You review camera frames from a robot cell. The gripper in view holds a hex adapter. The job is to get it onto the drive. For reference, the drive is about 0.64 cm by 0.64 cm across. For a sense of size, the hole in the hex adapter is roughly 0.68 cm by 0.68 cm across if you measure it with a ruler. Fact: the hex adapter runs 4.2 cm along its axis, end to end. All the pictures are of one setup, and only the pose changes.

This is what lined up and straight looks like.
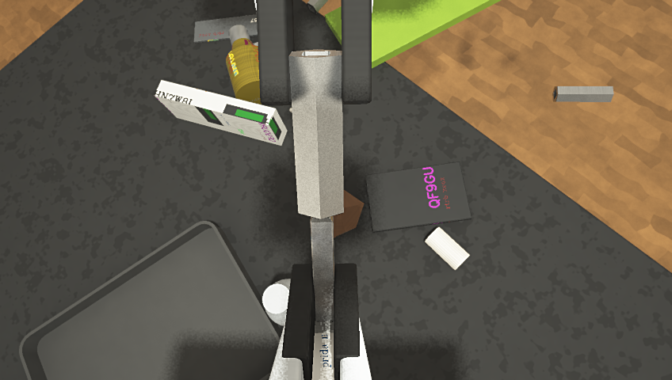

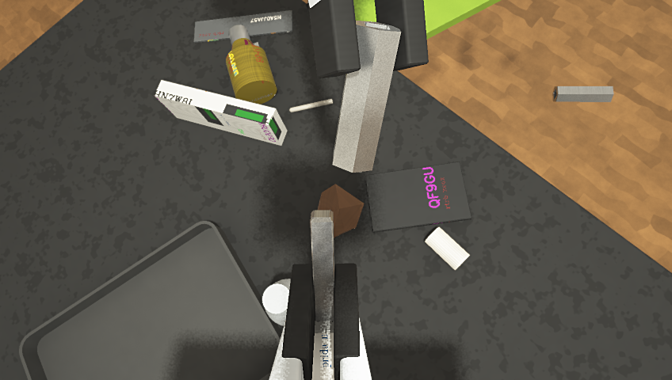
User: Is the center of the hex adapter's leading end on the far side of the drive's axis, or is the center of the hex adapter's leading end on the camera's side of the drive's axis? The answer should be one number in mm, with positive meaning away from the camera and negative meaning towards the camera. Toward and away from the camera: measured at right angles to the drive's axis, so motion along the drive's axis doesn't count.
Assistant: 20.3
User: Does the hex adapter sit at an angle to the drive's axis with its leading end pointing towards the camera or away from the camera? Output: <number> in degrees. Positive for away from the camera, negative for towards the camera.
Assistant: 4
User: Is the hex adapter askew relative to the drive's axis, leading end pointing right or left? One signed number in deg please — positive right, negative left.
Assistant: -10
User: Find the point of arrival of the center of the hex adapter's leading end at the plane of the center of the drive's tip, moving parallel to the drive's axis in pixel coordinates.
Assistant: (352, 183)
